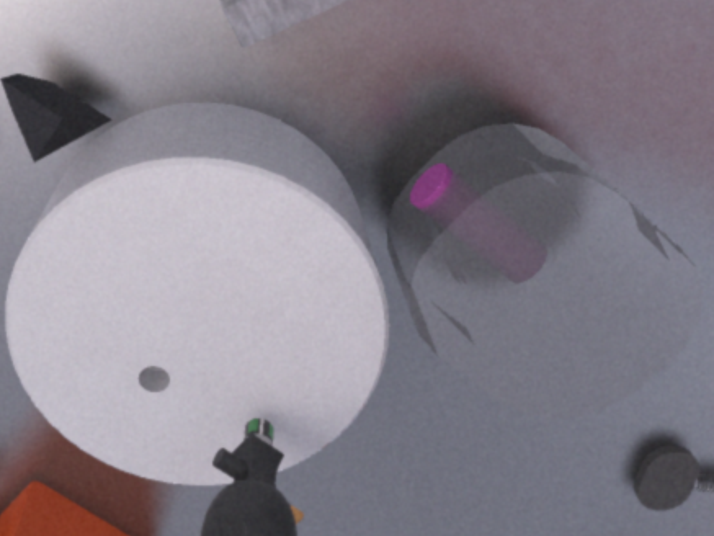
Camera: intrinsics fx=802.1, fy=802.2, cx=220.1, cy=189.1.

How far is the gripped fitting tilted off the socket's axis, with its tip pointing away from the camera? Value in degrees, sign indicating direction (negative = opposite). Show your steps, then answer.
Tip at [259, 428]
20 mm back along its center line: [252, 501]
If it were straight, that would be at [260, 498]
The difference has a component of 4.6 px away from the camera
At about 4.01 px/mm, that's 4.6 / 4.01 = 1.1 mm
Its rear end leans asin(1.1 / 20) = 3° that way, so its tip points towards the camera
So: -3
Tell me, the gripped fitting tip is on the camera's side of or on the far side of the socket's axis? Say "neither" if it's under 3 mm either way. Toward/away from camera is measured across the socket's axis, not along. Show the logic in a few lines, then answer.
Tip at [259, 428], socket at [154, 379]
Gap along the axis ≈ 3.1 mm
Pushed straight in, it lands at [259, 419]
Its miss has a component of 32.4 px away from the camera
Scale that way ≈ 3.78 px/mm
Offset = 32.4 / 3.78 = 8.6 mm
So: far side
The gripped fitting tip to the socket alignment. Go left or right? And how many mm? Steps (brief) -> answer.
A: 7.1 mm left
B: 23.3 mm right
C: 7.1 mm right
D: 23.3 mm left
Tip at [259, 428], socket at [154, 379]
Gap along the axis ≈ 3.1 mm
Pushed straight in, it lands at [259, 419]
Its miss has a component of 107.5 px right
Scale that way ≈ 4.62 px/mm
Offset = 107.5 / 4.62 = 23.3 mm
So: D
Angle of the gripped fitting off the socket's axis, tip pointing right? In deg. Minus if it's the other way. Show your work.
Tip at [259, 428]
20 mm back along its center line: [252, 501]
If it were straight, that would be at [260, 498]
The difference has a component of 7.9 px left
At about 5.2 px/mm, that's 7.9 / 5.2 = 1.5 mm
Its rear end leans asin(1.5 / 20) = 4° that way, so its tip points right
So: 4
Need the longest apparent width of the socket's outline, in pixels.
32 px
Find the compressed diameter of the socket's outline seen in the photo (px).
26 px
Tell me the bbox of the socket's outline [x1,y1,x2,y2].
[138, 366, 169, 392]
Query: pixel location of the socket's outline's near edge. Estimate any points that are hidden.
[154, 366]
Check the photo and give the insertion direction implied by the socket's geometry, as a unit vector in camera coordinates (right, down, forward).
[0.03, -0.39, 0.92]
